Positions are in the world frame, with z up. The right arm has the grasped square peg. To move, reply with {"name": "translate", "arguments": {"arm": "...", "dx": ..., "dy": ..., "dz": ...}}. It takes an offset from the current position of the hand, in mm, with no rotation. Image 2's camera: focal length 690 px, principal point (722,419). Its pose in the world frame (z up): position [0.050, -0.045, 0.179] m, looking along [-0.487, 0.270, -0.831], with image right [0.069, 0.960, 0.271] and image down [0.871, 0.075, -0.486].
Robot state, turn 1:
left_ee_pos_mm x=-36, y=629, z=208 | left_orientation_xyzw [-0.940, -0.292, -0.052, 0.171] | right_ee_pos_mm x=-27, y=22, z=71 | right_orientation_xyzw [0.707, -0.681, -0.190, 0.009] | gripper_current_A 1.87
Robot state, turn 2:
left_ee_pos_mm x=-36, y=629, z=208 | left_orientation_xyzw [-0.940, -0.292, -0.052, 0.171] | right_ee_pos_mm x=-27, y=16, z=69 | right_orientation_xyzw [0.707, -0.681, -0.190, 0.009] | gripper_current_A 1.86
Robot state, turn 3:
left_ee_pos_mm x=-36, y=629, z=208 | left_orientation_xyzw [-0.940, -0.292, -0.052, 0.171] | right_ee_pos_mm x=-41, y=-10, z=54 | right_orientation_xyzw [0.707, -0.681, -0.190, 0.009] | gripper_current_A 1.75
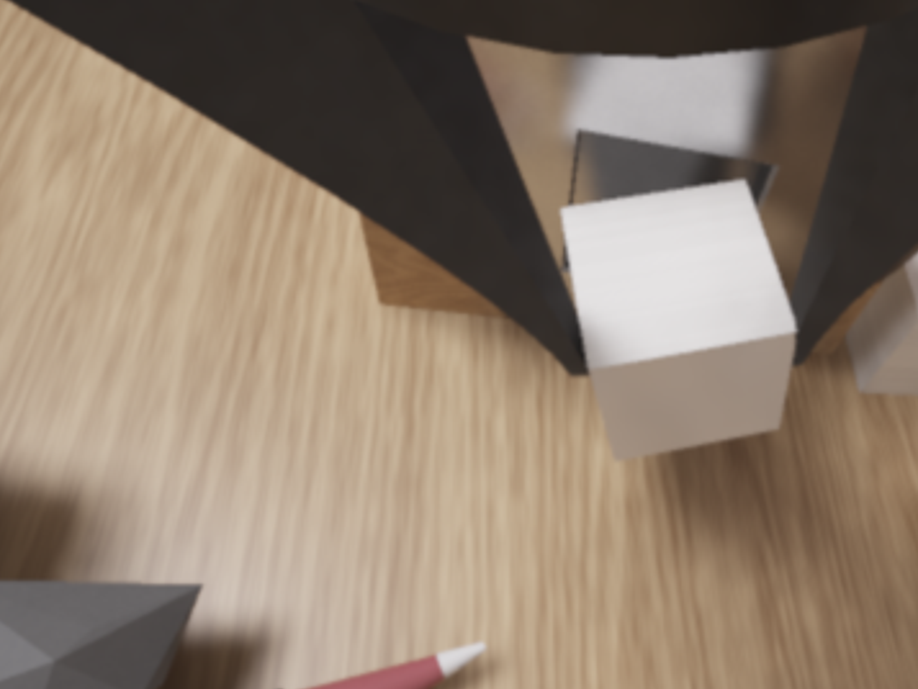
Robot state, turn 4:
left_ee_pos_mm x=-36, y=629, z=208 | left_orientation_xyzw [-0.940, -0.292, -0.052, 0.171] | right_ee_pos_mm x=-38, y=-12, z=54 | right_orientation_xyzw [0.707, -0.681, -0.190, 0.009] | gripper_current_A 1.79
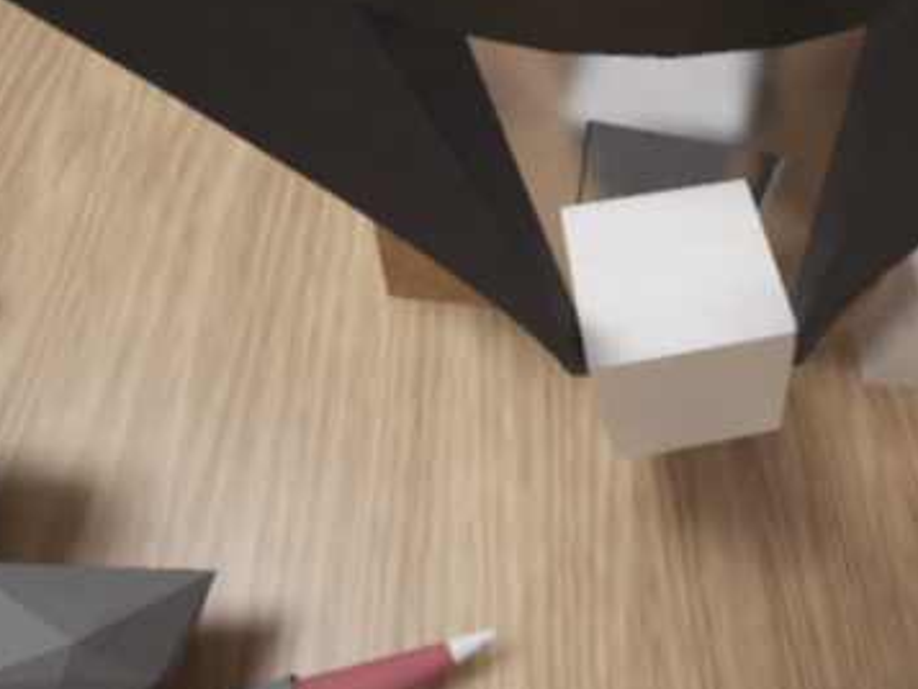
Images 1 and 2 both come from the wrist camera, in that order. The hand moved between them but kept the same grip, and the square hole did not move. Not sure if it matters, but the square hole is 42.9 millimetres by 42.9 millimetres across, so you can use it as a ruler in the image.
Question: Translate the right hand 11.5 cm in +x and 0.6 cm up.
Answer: {"name": "translate", "arguments": {"arm": "right", "dx": 115, "dy": 0, "dz": 6}}
